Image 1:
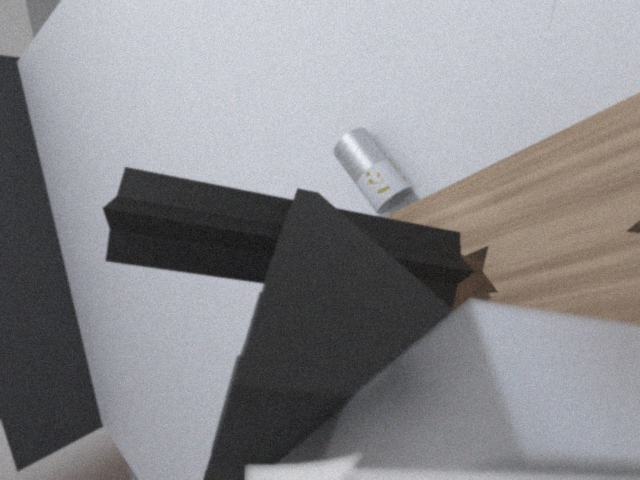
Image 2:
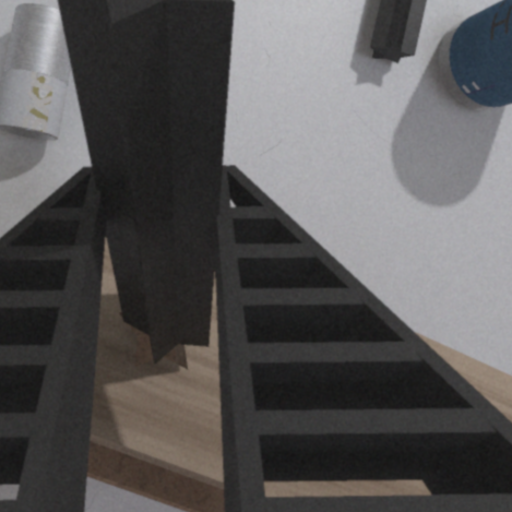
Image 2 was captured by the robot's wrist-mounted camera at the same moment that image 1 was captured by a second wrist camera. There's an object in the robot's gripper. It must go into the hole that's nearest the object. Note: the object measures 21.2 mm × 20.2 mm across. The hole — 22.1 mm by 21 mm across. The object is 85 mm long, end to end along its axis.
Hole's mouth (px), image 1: (461, 276)
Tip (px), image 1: (448, 270)
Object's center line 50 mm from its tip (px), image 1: (271, 240)
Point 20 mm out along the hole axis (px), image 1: (418, 256)
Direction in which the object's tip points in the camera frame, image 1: [0.96, 0.17, 0.21]
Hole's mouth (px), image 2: (160, 330)
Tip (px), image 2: (170, 321)
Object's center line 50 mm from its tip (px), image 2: (162, 180)
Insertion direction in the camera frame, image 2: [-0.38, 0.52, 0.76]
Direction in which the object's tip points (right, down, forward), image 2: [0.00, 0.65, 0.76]
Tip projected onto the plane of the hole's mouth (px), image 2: (160, 330)
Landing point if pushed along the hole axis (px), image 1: (461, 276)

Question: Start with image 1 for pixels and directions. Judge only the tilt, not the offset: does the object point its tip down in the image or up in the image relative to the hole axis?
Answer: Up

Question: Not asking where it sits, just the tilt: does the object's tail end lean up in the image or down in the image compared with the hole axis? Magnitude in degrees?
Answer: Down, 14.1°

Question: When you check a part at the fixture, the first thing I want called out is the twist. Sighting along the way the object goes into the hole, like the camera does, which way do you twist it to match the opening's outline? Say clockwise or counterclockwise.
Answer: clockwise

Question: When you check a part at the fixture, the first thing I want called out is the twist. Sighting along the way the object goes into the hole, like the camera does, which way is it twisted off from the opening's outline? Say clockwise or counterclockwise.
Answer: counterclockwise

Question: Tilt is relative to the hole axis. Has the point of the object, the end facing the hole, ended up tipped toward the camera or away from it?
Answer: Toward the camera

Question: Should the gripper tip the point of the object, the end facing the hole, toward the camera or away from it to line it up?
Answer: Away from it

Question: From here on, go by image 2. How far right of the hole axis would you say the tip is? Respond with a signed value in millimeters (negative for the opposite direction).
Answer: 0

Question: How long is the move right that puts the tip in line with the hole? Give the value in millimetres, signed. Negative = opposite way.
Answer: 0

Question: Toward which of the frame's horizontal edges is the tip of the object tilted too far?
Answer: Toward the bottom edge
